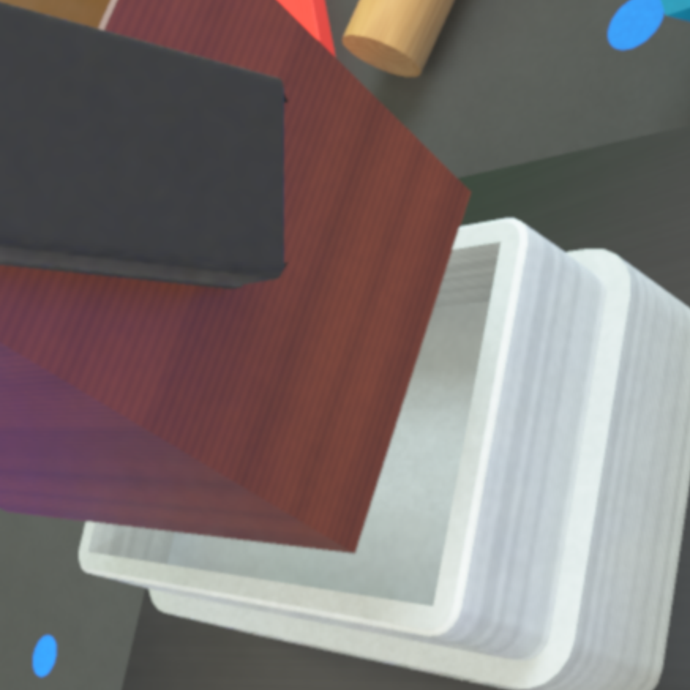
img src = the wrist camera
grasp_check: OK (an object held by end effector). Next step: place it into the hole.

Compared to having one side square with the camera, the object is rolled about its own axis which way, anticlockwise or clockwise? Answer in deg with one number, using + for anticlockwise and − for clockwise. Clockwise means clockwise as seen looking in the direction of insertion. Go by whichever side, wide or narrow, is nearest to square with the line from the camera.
22

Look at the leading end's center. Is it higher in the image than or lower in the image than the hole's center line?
higher

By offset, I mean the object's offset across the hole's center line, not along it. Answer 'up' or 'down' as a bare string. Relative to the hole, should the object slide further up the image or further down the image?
down

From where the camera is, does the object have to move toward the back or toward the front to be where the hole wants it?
back

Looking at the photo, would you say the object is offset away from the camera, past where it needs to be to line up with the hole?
No

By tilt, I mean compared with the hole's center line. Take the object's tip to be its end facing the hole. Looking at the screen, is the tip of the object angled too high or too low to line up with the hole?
Too low

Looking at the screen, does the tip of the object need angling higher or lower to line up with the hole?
Higher

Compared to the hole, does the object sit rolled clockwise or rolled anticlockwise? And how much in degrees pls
0°

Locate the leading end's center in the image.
(205, 377)

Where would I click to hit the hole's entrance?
(262, 420)

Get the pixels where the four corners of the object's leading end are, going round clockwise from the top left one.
(110, 267), (472, 193), (357, 555), (8, 512)

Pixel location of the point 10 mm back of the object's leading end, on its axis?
(110, 315)

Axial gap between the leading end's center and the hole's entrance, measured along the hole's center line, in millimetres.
10.4 mm

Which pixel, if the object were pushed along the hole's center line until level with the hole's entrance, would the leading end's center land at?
(297, 416)
